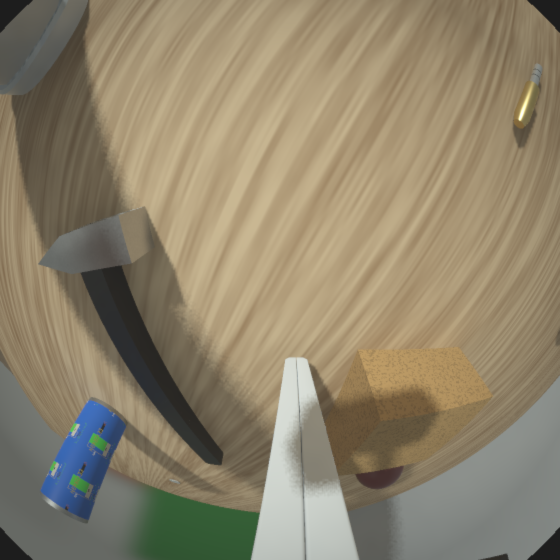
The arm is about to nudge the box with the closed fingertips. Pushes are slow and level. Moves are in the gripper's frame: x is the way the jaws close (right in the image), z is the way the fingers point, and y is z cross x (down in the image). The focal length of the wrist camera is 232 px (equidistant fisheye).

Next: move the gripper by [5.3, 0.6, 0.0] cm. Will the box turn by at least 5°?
Yes.

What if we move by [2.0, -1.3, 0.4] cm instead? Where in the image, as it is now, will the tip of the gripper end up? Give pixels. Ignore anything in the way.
[336, 336]

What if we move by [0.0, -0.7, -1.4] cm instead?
[297, 370]

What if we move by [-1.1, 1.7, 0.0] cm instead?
[275, 379]
